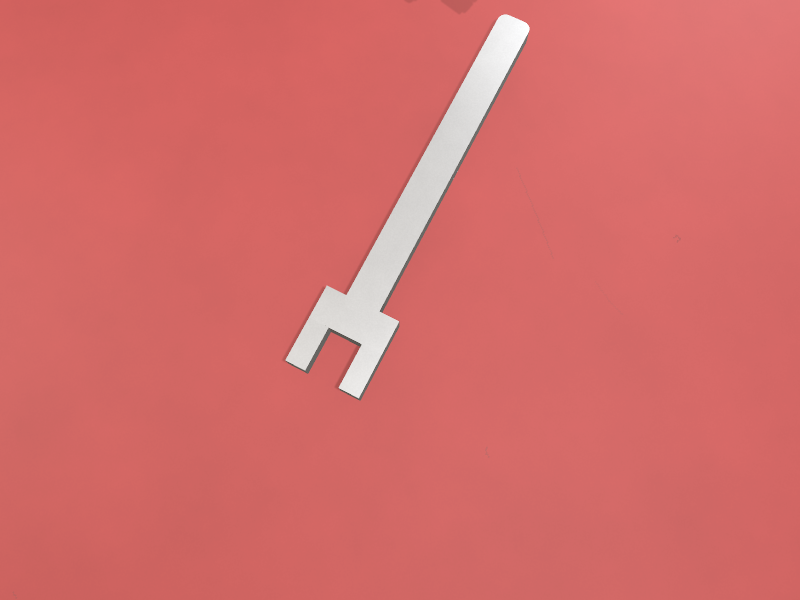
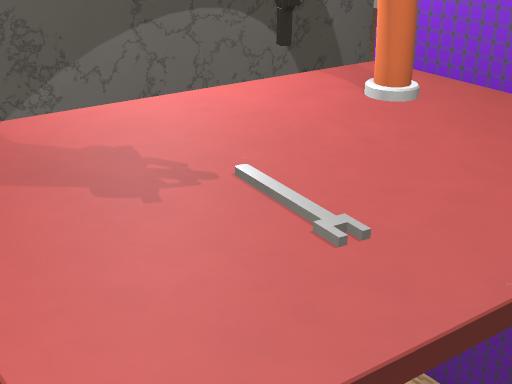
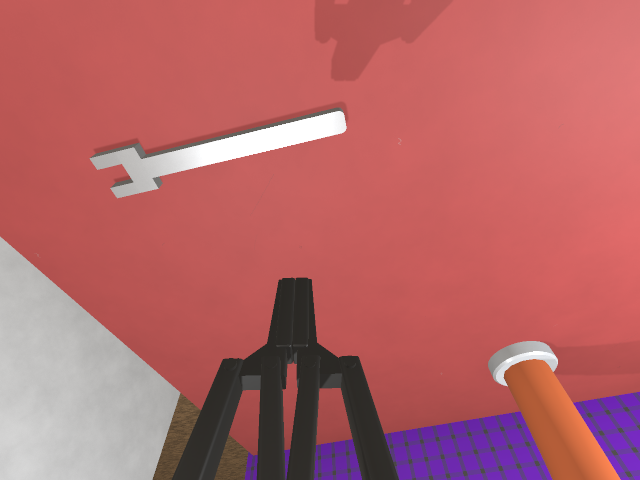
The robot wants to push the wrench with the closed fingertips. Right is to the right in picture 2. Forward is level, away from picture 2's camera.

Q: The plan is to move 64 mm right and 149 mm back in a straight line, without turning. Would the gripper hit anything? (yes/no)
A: no
